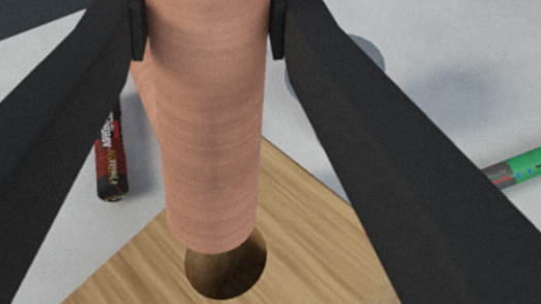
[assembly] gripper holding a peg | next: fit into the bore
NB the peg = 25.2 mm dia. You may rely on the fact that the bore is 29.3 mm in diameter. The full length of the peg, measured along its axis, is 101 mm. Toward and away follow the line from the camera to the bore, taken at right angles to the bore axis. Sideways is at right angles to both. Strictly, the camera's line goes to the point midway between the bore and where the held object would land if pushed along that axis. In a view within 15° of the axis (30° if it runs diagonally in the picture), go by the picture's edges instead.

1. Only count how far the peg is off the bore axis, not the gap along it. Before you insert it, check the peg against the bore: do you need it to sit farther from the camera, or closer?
Farther

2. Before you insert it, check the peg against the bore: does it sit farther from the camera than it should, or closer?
Closer

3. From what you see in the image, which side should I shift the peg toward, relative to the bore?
The left

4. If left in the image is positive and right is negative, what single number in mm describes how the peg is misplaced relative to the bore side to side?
-2 mm

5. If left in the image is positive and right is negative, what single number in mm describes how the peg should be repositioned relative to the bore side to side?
+2 mm

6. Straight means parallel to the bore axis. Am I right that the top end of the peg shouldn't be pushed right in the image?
Yes
